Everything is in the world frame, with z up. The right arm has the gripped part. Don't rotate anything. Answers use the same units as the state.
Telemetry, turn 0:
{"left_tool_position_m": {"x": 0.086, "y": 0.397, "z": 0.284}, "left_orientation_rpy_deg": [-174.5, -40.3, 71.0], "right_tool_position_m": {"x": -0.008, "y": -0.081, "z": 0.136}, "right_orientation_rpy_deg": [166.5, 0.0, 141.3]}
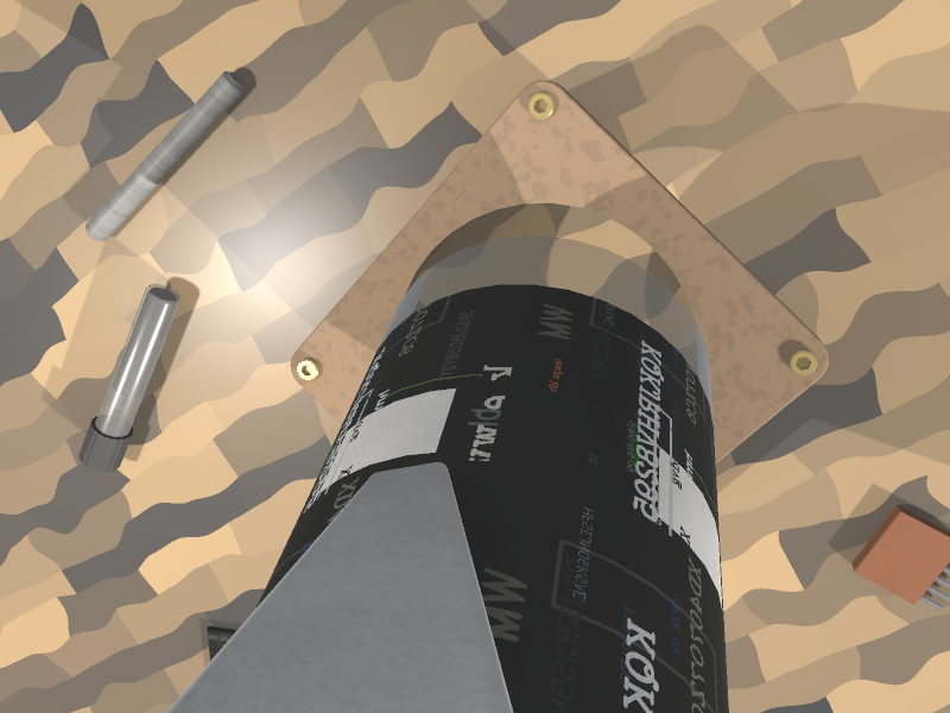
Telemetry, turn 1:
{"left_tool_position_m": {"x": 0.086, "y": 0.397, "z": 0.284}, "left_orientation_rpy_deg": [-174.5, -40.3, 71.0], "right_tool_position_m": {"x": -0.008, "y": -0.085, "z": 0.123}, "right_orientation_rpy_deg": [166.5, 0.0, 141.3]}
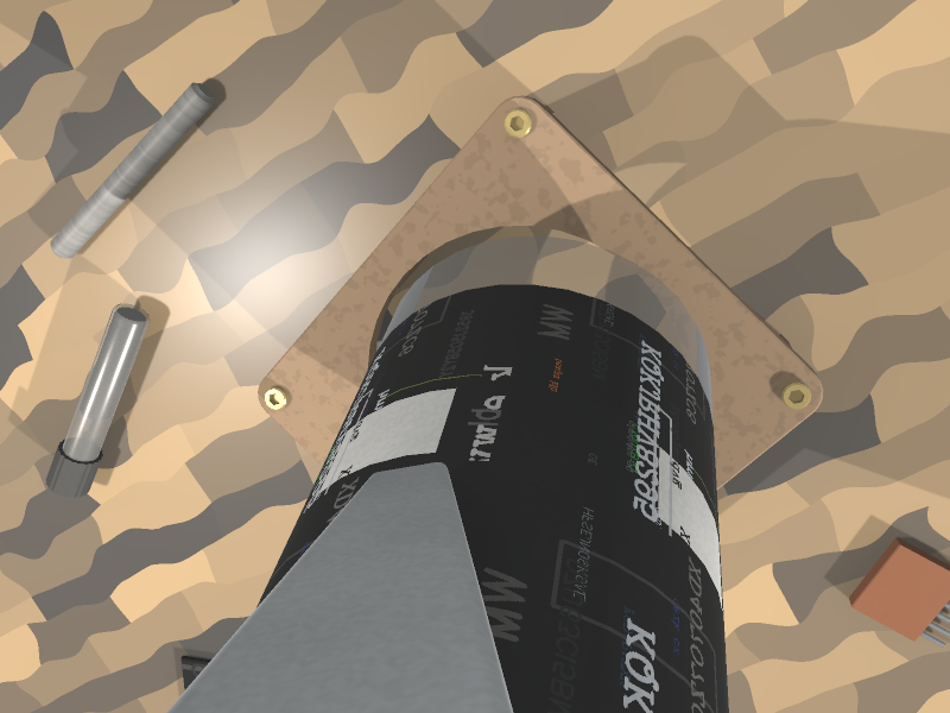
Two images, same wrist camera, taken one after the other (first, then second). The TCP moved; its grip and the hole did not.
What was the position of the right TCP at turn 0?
{"x": -0.008, "y": -0.081, "z": 0.136}
